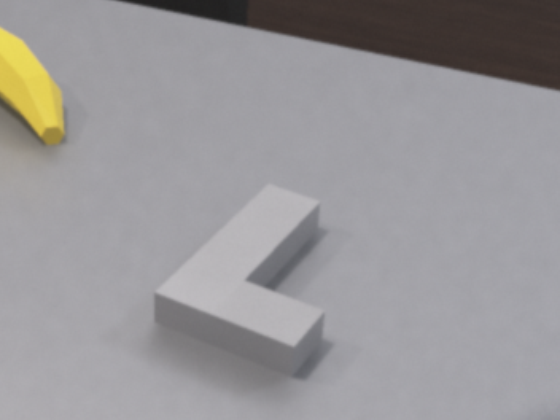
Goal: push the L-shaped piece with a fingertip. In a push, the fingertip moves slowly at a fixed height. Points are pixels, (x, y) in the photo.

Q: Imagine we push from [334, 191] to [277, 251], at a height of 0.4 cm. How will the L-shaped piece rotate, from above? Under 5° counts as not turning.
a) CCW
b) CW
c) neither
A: c
